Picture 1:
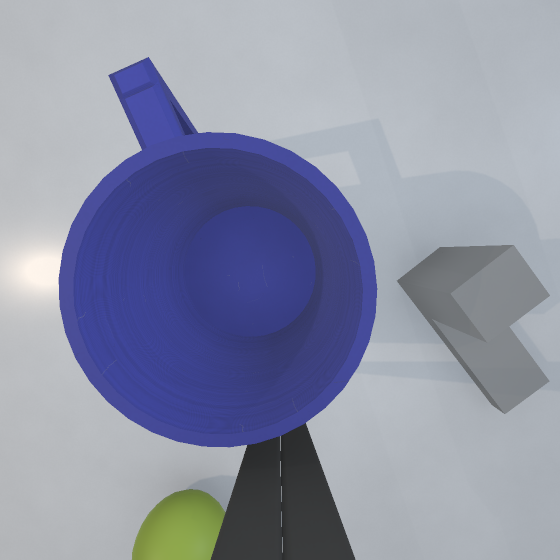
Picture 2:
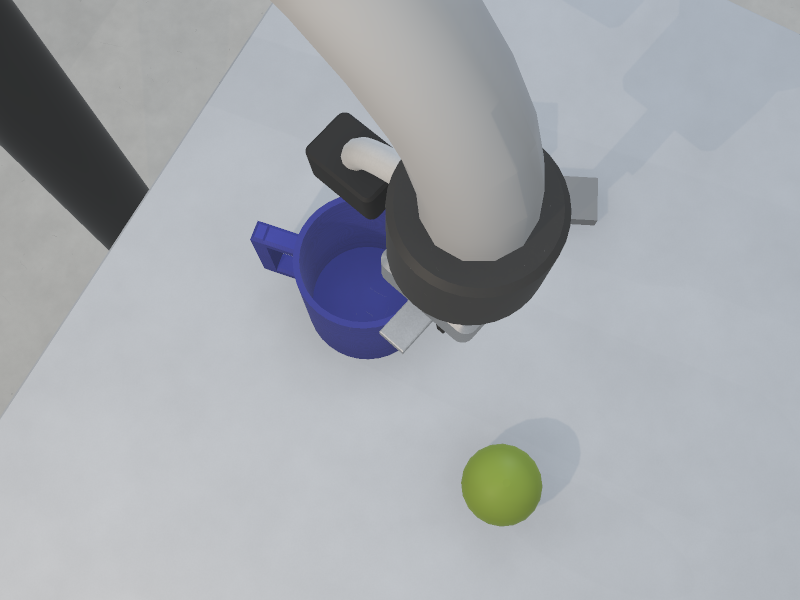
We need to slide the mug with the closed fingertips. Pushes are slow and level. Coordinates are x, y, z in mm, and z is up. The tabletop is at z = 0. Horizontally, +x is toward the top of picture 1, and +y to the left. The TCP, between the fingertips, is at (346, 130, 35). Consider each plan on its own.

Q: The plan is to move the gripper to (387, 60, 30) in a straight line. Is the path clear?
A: No

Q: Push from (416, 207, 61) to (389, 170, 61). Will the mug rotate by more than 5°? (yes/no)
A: yes

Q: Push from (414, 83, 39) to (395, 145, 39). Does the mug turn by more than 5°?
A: Yes.

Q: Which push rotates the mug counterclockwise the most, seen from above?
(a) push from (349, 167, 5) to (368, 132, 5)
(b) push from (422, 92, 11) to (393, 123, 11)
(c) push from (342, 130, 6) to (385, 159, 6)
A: (a)

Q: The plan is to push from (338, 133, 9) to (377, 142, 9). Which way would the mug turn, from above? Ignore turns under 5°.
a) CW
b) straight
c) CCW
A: b

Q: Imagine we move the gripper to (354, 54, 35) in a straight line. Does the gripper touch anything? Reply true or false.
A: false
